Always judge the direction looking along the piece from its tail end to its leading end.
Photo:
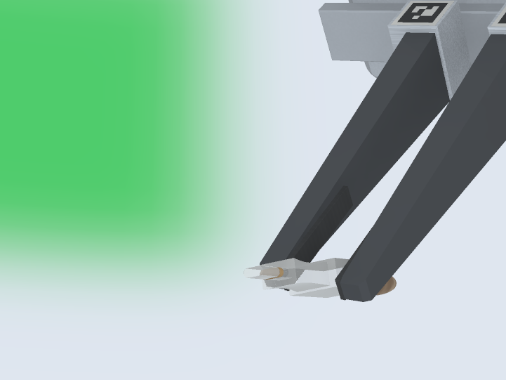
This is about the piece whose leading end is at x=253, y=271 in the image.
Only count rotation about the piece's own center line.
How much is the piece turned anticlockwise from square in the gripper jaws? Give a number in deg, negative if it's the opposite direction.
-17
